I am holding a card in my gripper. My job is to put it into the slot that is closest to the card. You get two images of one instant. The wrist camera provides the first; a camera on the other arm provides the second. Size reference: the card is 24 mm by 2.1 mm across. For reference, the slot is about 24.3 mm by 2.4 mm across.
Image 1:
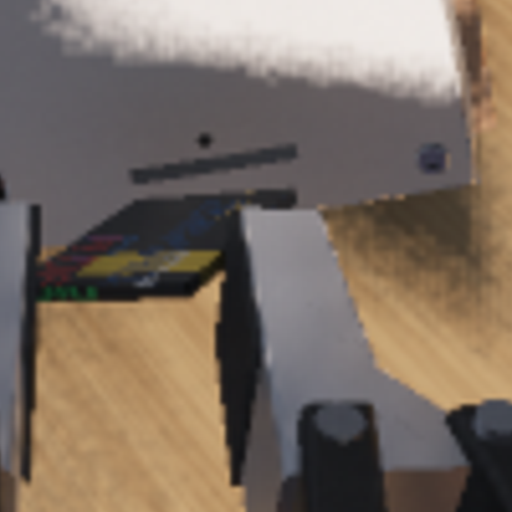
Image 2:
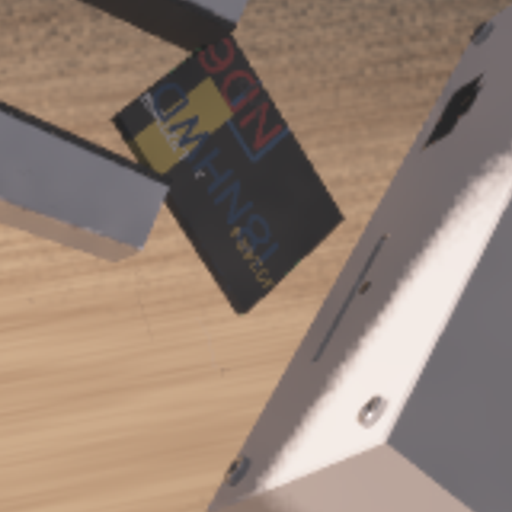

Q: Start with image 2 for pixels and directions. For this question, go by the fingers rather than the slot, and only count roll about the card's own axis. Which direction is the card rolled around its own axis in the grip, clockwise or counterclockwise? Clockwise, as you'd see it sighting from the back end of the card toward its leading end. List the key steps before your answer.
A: Across its leading end, its midline runs from [242, 315] to [341, 220]
Square in the fingers, that would run from [228, 316] to [355, 218]
So it's rolled about 17° counterclockwise
Final answer: counterclockwise
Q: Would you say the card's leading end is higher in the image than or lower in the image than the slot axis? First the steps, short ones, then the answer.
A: Leading end at [293, 266], slot at [350, 296]
Gap along the axis ≈ 9.3 mm
Pushed straight in, it lands at [342, 307]
Its miss has a component of 12.9 px down in the image
Scale that way ≈ 7.08 px/mm
Offset = 12.9 / 7.08 = 1.8 mm
Final answer: lower
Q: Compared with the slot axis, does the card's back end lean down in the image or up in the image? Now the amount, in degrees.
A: up, 18°
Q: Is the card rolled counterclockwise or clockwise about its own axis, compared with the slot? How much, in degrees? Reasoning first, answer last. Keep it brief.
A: Across its leading end, its midline runs from [242, 315] to [341, 220]
Matched to the slot, that would run from [241, 315] to [342, 220]
So it's rolled about 1° counterclockwise
Final answer: counterclockwise, 1°
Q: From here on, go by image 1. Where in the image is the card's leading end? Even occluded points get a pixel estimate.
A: [214, 200]
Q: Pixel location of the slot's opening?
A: [212, 165]
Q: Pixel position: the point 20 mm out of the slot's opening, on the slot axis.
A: [188, 237]
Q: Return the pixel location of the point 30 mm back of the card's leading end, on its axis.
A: [103, 286]
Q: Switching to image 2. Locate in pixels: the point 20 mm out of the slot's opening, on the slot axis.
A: [242, 208]
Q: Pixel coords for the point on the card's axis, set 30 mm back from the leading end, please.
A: [178, 84]
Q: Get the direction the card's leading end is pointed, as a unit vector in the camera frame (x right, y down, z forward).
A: [0.49, 0.81, 0.32]
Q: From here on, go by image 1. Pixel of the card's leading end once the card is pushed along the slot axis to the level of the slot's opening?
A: [225, 168]
